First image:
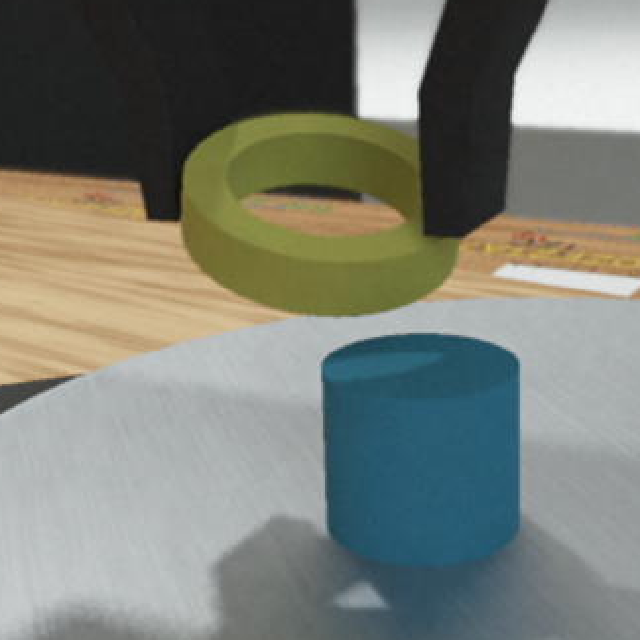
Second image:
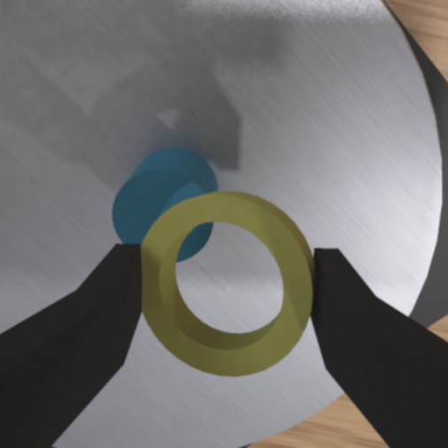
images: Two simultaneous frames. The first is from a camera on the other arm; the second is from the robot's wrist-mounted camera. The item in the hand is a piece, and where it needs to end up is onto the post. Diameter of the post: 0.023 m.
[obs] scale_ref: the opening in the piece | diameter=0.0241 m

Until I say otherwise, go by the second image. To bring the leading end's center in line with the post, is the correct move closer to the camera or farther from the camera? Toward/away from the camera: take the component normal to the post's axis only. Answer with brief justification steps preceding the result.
The second image: leading end at [230, 274], post at [162, 218]
The first image: leading end at [320, 234], post at [420, 363]
Let g be the gap along the axis, d the offset away from the second image's camera, and s the offset to the right in the second image
s ≈ 16.8 mm
In the second image it looks 5.1 mm out along the axis: 0.44 g + 0.88 d - 0.17 s = 5.1
In the first image it looks 15.9 mm out along the axis: 0.94 g + 0.27 d + 0.19 s = 15.9
Solving: g = 12.8 mm, d = 2.7 mm
Answer: Closer

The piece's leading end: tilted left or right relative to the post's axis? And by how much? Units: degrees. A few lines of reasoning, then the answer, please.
Leading end at [230, 274]
10 mm back along its center line: [214, 290]
If it were straight, that would be at [228, 304]
The difference has a component of 17.2 px left
At about 5.55 px/mm, that's 17.2 / 5.55 = 3.1 mm
Its rear end leans asin(3.1 / 10) = 18° that way, so its leading end points right
Answer: 18 degrees right

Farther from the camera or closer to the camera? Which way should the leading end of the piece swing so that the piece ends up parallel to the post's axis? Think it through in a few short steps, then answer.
Leading end at [230, 274]
10 mm back along its center line: [214, 290]
If it were straight, that would be at [228, 304]
The difference has a component of 8.8 px closer to the camera
At about 4.78 px/mm, that's 8.8 / 4.78 = 1.8 mm
Its rear end leans asin(1.8 / 10) = 10° that way, so its leading end points farther from the camera
Answer: Closer
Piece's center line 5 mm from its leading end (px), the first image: [324, 200]
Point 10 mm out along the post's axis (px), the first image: [418, 280]
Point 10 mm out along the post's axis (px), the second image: [153, 238]
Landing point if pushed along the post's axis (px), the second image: [232, 245]
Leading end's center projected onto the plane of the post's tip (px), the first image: [323, 332]
